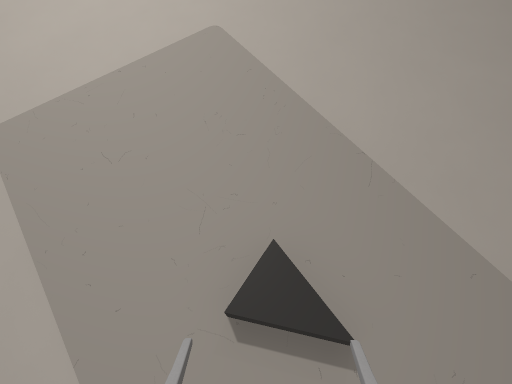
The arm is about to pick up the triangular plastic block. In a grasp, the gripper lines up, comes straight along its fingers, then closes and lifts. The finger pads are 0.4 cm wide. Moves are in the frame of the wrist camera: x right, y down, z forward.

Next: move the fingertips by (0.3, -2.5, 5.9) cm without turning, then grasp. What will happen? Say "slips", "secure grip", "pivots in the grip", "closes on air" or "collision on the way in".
slips

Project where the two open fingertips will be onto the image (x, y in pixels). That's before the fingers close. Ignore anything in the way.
(216, 255) and (326, 255)

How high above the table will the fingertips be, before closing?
1.0 cm

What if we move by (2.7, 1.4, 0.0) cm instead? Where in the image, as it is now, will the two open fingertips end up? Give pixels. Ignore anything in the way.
(254, 373) and (413, 376)

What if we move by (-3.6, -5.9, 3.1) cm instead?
(135, 201) and (262, 200)

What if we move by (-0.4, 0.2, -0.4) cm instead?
(181, 350) and (343, 352)

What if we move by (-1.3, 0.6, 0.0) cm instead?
(161, 355) and (318, 357)

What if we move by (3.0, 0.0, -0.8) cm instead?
(263, 349) and (432, 352)

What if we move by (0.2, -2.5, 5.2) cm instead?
(212, 256) and (326, 257)

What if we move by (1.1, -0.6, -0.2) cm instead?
(217, 327) and (377, 329)
